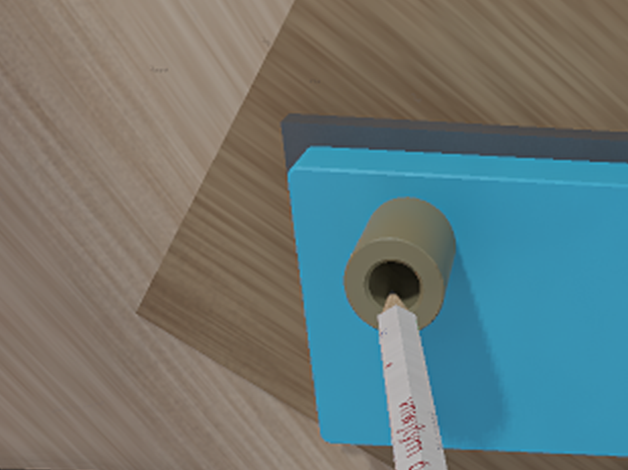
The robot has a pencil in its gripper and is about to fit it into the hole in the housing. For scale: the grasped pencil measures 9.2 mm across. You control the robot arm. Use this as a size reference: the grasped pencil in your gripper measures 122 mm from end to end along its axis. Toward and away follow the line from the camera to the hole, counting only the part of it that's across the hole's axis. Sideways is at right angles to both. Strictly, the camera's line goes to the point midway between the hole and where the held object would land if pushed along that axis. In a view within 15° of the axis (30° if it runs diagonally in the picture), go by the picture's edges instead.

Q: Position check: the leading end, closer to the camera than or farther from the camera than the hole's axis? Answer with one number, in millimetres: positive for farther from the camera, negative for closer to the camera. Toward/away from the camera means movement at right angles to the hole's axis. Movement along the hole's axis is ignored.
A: 0
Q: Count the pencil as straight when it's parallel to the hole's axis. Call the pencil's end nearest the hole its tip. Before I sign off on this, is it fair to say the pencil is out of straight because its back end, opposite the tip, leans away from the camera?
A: No
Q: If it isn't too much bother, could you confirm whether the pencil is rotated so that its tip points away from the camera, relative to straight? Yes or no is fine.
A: Yes
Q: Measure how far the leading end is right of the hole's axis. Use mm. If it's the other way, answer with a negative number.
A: 0
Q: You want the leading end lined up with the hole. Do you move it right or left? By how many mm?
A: 0 mm
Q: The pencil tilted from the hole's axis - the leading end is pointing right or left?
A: left
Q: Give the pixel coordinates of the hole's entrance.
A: (394, 288)
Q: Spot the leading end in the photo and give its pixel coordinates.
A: (392, 292)
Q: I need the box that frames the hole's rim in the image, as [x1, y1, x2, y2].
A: [367, 262, 420, 313]
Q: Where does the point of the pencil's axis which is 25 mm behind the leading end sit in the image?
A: (399, 337)
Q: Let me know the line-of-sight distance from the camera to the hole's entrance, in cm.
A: 22.1 cm
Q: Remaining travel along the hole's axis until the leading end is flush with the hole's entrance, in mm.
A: 2 mm
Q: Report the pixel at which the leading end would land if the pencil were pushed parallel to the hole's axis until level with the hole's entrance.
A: (393, 288)
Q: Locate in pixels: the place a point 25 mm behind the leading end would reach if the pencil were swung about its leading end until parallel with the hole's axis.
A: (374, 338)
